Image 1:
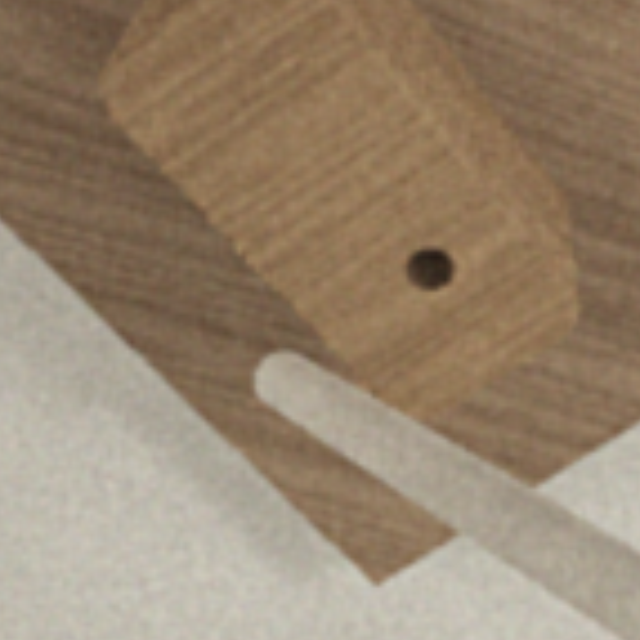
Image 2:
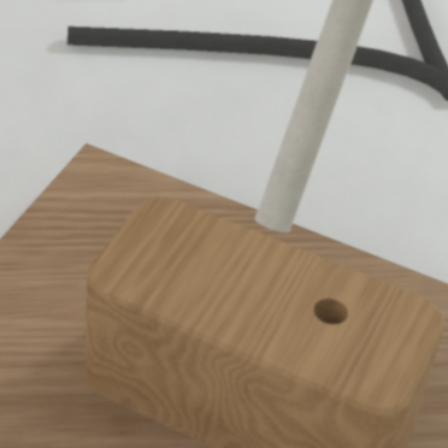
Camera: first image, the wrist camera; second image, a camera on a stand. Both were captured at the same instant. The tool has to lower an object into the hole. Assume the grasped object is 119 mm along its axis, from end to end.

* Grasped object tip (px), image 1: [282, 378]
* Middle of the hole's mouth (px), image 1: [430, 269]
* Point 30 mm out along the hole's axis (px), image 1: [422, 378]
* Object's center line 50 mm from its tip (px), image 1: [449, 481]
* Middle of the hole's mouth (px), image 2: [330, 311]
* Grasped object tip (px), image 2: [272, 224]
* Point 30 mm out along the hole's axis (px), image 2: [352, 207]
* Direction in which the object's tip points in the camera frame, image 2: [-0.30, 0.93, 0.22]
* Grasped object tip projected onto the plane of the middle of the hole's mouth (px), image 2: [256, 332]
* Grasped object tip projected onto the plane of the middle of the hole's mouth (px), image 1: [306, 263]

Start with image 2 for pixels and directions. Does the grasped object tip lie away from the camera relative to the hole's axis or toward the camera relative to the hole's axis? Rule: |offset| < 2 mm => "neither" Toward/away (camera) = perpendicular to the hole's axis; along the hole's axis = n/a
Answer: Toward

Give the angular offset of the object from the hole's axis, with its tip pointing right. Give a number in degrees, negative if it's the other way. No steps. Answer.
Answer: -10

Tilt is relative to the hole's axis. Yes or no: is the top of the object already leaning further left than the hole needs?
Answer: no

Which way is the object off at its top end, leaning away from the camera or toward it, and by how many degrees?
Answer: Away from the camera, 30°

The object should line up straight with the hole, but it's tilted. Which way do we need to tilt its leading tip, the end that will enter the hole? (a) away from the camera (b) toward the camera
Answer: a

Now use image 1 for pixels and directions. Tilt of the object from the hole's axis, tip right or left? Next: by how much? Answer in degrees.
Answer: Left, 23 degrees
